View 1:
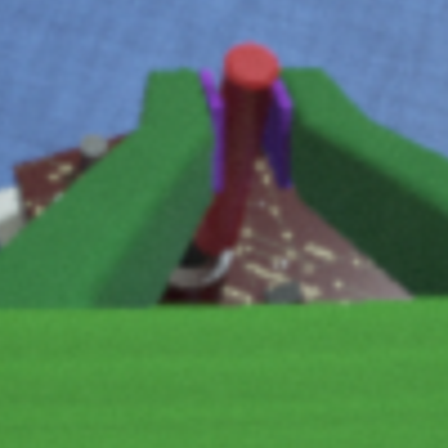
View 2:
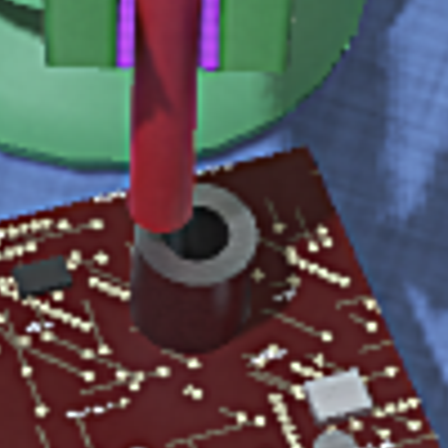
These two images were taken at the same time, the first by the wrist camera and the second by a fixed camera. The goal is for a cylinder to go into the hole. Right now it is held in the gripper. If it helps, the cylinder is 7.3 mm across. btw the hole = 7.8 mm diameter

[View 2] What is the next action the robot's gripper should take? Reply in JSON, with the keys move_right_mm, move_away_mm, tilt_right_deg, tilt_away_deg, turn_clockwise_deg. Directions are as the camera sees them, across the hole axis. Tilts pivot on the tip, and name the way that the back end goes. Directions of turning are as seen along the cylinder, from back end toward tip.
{"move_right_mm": 4.3, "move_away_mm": 0.3, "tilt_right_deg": 2, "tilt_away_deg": 0, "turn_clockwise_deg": 0}
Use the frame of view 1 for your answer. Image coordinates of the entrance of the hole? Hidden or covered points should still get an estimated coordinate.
[187, 248]
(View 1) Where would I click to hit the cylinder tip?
[215, 236]
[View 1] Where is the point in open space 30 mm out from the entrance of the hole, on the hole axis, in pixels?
[196, 152]
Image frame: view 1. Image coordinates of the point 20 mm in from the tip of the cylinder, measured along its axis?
[228, 174]
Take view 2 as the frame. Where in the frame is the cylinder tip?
[160, 209]
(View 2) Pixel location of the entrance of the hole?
[196, 233]
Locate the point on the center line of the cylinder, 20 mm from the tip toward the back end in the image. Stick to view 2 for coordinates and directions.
[163, 101]
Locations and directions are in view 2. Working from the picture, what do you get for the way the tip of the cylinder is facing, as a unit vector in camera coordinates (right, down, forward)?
[-0.01, 0.73, 0.69]
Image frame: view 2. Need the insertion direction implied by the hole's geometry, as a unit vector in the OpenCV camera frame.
[-0.05, 0.72, 0.69]
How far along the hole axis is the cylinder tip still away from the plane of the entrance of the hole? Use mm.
4.2 mm
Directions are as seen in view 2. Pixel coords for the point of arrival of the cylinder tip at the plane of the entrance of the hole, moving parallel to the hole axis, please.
[158, 231]
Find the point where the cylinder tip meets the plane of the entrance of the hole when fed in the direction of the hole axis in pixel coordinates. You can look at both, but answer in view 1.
[213, 248]
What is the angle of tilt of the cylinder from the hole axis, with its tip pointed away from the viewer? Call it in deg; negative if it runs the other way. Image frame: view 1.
0
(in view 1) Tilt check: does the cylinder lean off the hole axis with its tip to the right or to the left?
left
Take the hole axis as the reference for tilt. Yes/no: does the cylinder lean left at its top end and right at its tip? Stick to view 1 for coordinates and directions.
no
